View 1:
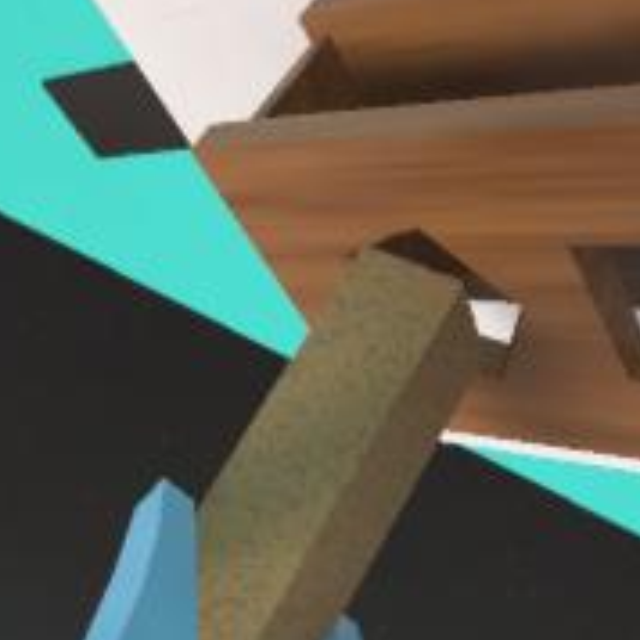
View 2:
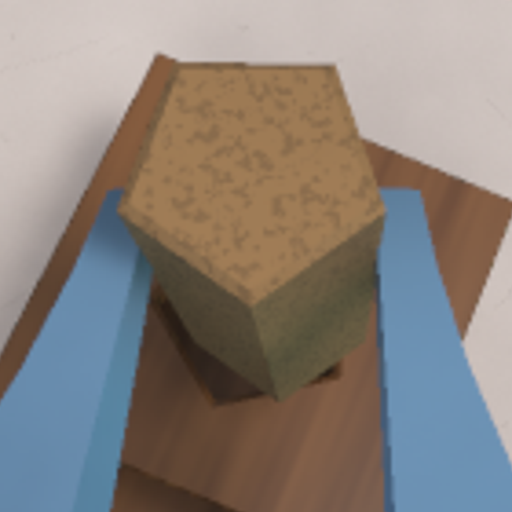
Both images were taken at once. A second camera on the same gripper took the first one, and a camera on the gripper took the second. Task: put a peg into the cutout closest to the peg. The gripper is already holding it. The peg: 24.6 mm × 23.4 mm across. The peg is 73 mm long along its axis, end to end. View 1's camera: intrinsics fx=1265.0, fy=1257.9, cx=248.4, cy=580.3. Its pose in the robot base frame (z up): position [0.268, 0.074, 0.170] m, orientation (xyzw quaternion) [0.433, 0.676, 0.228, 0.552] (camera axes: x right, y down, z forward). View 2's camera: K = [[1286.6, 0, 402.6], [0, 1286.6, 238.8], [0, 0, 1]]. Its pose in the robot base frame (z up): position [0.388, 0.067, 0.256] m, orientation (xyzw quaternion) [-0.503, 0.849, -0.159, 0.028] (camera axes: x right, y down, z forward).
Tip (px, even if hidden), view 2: [280, 315]
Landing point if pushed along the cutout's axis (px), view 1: [426, 286]
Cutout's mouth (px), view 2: [257, 307]
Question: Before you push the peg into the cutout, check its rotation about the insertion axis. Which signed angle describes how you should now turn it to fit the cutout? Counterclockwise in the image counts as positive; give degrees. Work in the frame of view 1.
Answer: -23°
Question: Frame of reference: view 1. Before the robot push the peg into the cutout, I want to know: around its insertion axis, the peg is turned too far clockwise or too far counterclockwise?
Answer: Too far counterclockwise
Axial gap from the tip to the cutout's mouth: 3.5 mm
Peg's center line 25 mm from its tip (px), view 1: [333, 438]
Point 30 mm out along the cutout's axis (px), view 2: [258, 248]
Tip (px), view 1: [413, 303]
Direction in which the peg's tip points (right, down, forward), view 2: [-0.06, 0.25, 0.97]
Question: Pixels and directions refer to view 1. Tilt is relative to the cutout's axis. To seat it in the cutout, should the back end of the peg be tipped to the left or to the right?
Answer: left
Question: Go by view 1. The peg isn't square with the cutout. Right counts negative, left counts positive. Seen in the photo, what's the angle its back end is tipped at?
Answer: -4°
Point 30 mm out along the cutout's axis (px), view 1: [326, 459]
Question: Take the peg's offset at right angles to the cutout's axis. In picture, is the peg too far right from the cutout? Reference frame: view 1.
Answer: No
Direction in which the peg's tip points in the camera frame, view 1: [0.48, -0.82, 0.32]
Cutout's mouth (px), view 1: [434, 305]
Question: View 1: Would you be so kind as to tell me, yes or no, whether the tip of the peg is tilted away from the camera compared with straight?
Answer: Yes
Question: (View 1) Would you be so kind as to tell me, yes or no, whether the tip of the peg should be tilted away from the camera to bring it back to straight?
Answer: No
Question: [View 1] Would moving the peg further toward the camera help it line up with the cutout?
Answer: No
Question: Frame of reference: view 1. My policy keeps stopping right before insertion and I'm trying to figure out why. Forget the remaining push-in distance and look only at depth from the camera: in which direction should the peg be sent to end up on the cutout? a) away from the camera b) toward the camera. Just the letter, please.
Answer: a
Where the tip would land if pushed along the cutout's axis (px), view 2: [280, 321]
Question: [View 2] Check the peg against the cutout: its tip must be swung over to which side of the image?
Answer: Left
